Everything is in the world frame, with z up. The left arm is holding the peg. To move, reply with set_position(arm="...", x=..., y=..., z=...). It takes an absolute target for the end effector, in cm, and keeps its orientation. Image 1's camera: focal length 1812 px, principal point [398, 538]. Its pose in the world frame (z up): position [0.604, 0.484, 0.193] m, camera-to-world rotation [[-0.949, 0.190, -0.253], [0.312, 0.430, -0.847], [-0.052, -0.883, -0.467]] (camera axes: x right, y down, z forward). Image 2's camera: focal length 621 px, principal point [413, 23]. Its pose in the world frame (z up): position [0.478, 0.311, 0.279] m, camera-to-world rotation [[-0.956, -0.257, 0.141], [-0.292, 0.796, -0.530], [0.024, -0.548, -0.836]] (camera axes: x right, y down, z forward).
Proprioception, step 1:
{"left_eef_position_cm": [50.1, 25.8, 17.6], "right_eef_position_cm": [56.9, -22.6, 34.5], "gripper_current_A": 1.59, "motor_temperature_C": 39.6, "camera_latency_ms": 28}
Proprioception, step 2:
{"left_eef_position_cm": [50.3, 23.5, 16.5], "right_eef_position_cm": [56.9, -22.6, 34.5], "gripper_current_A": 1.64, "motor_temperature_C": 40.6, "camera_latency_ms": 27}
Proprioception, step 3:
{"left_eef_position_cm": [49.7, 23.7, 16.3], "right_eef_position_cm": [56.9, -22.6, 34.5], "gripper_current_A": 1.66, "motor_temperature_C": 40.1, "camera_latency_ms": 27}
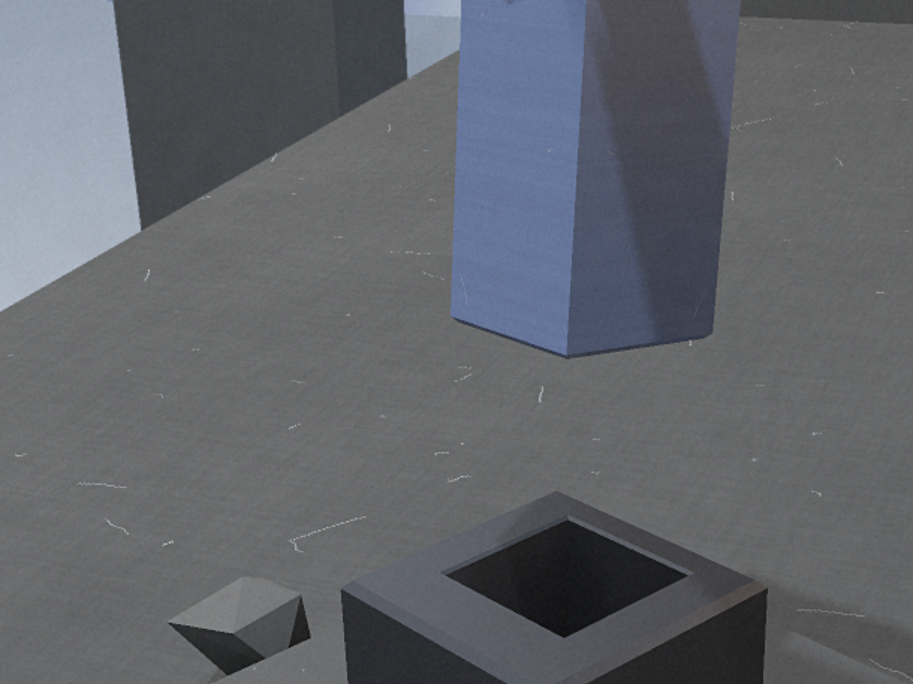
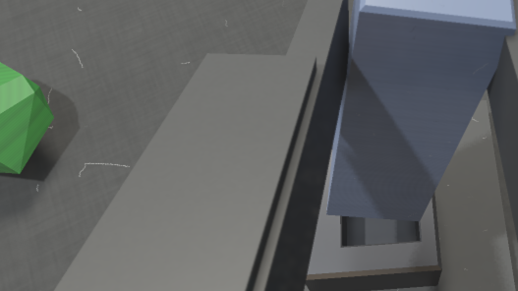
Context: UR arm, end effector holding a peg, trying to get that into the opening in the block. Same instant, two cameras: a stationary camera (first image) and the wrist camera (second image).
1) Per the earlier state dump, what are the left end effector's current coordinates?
[49.7, 23.7, 16.3]
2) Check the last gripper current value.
1.66 A
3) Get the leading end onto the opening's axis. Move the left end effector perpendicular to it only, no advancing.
set_position(arm="left", x=49.8, y=23.3, z=16.3)
